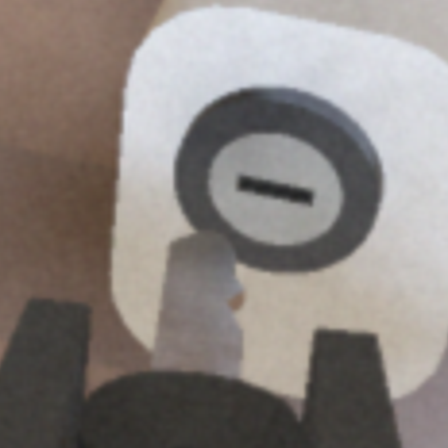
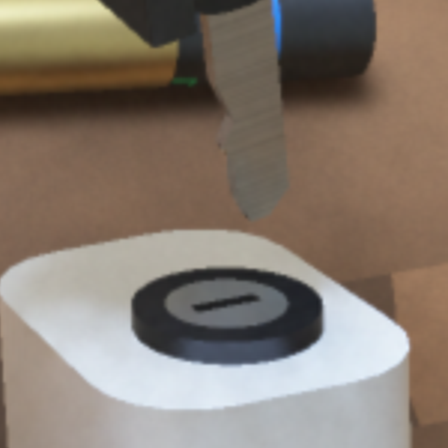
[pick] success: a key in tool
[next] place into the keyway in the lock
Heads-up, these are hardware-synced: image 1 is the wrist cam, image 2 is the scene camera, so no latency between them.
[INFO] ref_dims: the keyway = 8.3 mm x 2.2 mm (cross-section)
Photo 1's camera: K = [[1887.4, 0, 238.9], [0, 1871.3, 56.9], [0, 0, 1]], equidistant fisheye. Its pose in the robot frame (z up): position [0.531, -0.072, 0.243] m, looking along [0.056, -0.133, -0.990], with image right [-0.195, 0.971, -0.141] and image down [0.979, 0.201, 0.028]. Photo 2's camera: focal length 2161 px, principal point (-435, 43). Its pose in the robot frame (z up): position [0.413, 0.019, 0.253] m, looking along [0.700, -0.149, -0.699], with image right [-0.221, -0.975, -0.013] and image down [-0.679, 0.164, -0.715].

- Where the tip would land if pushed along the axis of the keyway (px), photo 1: (233, 183)
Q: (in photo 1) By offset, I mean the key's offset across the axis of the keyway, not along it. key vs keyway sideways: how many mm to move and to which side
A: 4.2 mm, right
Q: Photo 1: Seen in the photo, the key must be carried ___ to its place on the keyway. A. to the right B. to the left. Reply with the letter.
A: A
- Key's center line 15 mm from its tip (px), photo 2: (245, 109)
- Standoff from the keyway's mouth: 10.4 mm
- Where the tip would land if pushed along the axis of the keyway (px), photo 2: (258, 295)
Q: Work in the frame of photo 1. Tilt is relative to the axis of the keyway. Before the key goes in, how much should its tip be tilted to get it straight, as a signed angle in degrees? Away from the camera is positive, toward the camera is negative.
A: -13°
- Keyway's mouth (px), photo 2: (225, 303)
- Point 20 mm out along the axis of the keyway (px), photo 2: (220, 145)
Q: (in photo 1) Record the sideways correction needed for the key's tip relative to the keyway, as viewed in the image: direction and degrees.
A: Right, 7°
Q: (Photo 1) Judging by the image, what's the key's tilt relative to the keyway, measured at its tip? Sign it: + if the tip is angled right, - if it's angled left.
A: -7°
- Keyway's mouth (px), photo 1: (275, 189)
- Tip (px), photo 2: (255, 214)
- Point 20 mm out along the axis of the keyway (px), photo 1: (232, 304)
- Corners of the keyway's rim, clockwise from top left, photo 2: (189, 306), (253, 293), (262, 300), (197, 313)
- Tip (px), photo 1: (210, 240)
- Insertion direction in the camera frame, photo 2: [0.12, 0.95, 0.28]
